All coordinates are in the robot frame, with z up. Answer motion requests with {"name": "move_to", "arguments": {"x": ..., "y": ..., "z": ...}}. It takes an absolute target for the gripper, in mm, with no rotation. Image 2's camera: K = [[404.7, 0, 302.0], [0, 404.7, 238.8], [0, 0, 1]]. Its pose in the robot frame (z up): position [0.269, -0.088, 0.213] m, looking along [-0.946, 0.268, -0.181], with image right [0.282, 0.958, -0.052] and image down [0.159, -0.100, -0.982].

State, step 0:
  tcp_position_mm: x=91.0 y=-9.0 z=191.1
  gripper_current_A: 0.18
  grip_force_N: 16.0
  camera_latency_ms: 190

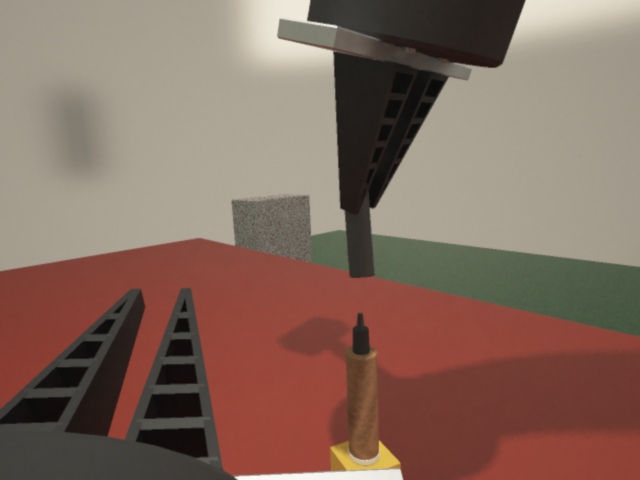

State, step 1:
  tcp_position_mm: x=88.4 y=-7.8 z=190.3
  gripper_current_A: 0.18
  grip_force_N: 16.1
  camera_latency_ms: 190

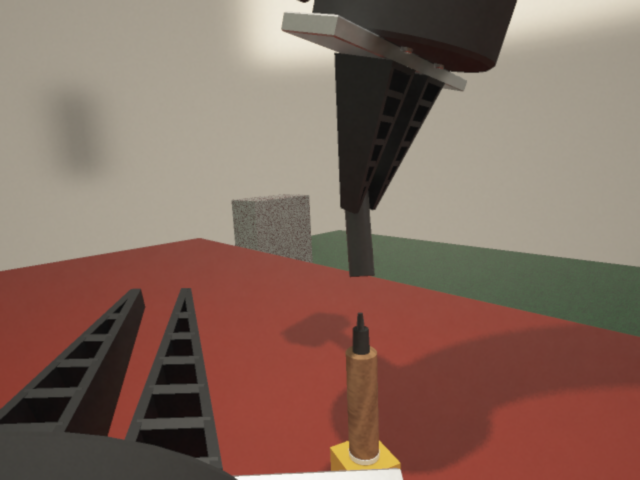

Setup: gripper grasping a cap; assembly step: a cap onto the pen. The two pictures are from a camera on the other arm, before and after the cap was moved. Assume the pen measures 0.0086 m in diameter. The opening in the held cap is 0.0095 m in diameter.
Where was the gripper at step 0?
x=91.0 y=-9.0 z=191.1

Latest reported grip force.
16.1 N

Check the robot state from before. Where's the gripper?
x=88.4 y=-7.8 z=190.3
